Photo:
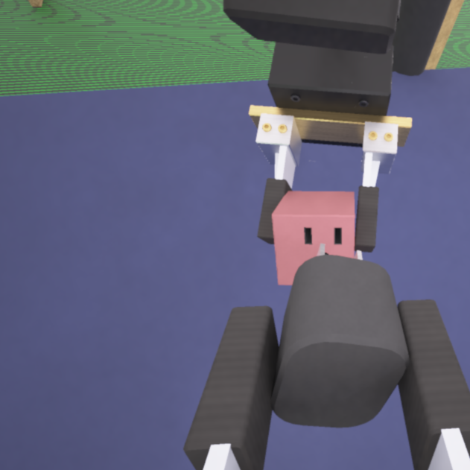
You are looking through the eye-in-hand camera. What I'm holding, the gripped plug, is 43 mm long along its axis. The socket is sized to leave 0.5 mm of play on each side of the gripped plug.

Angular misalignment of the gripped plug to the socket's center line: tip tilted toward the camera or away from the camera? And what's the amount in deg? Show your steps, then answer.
If it were straight, the gripped plug would be seen about 32° from end-on
It's seen about 42° from end-on
Its tail end leans 42 - 32 = 10° away from the camera, so its tip points toward the camera
Final answer: toward, 10 deg

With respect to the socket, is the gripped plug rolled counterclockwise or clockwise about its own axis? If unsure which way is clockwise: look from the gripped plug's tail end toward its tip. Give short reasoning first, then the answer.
Across its tip, its midline runs from (315, 261) to (354, 268)
Matched to the socket, that would run from (314, 265) to (355, 264)
So it's rolled about 16° clockwise
Final answer: clockwise

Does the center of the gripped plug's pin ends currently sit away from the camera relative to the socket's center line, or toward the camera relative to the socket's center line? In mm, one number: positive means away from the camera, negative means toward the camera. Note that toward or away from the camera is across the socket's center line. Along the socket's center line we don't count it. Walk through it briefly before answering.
Tip at (334, 264), socket at (323, 246)
Gap along the axis ≈ 23.7 mm
Pushed straight in, it lands at (337, 235)
Its miss has a component of 13.5 px toward the camera
Scale that way ≈ 2.09 px/mm
Offset = 13.5 / 2.09 = 6.5 mm
Final answer: -6.5
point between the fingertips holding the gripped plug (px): (336, 330)
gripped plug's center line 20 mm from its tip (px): (335, 310)
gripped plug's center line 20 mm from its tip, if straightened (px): (331, 301)
